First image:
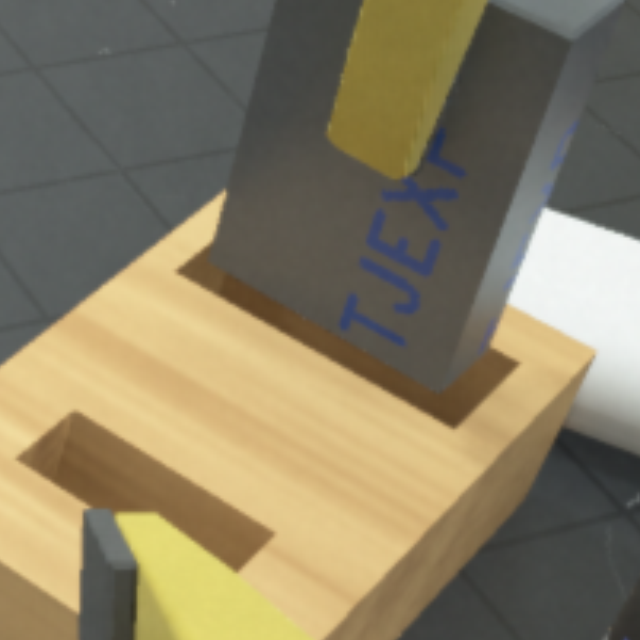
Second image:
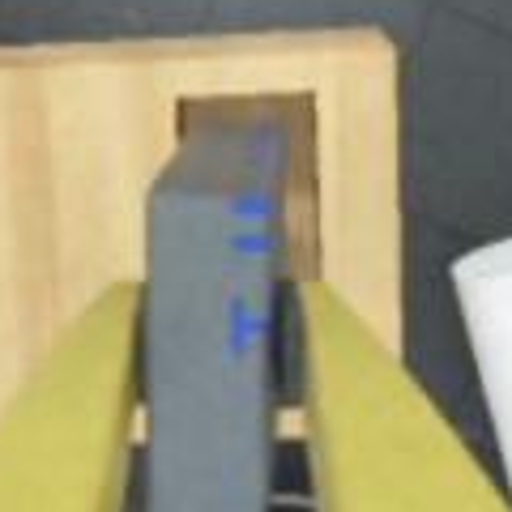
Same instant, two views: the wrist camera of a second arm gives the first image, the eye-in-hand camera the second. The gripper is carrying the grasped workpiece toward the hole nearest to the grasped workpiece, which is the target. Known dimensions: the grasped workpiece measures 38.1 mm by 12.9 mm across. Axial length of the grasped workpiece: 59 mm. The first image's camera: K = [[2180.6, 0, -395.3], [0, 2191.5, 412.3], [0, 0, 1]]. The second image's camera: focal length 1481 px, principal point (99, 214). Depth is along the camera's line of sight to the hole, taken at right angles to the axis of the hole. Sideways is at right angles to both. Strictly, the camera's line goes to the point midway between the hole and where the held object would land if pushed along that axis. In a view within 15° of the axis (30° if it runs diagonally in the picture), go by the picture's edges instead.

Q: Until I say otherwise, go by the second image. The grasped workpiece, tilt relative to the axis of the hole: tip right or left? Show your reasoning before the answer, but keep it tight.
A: Tip at (240, 252)
50 mm back along its center line: (212, 350)
If it were straight, that would be at (234, 362)
The difference has a component of 22.9 px left
At about 9.03 px/mm, that's 22.9 / 9.03 = 2.5 mm
Its rear end leans asin(2.5 / 50) = 3° that way, so its tip points right
So: Right
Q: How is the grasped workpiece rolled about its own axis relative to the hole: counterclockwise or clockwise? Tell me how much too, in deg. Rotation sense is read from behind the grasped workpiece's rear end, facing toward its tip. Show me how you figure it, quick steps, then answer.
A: Across its tip, its midline runs from (200, 251) to (281, 253)
Matched to the hole, that would run from (200, 253) to (281, 251)
So it's rolled about 3° clockwise
So: 3° clockwise
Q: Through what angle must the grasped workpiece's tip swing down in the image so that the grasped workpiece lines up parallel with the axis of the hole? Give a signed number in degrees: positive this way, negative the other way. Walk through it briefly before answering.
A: Tip at (240, 252)
50 mm back along its center line: (212, 350)
If it were straight, that would be at (234, 362)
The difference has a component of 11.3 px up in the image
At about 8.58 px/mm, that's 11.3 / 8.58 = 1.3 mm
Its rear end leans asin(1.3 / 50) = 1° that way, so its tip points down in the image
So: -1
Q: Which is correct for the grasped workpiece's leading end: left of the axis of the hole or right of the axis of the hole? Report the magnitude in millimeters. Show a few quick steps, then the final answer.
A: Tip at (240, 252), hole at (251, 248)
Gap along the axis ≈ 2.4 mm
Pushed straight in, it lands at (240, 248)
Its miss has a component of 10.5 px left
Scale that way ≈ 6.91 px/mm
Offset = 10.5 / 6.91 = 1.5 mm
So: 1.5 mm left
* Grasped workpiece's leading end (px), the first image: (343, 308)
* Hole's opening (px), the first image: (344, 316)
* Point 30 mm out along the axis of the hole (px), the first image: (410, 147)
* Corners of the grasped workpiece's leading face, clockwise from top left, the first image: (212, 265), (258, 230), (480, 353), (436, 392)
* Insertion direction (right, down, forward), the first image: [-0.06, 0.72, 0.69]
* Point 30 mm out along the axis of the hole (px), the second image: (249, 306)
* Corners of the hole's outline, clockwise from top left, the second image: (173, 96), (316, 89), (326, 394), (190, 397)
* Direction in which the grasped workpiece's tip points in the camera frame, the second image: [0.16, -0.19, 0.97]
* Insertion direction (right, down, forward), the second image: [0.11, -0.22, 0.97]
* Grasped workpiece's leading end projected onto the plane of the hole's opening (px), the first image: (339, 321)
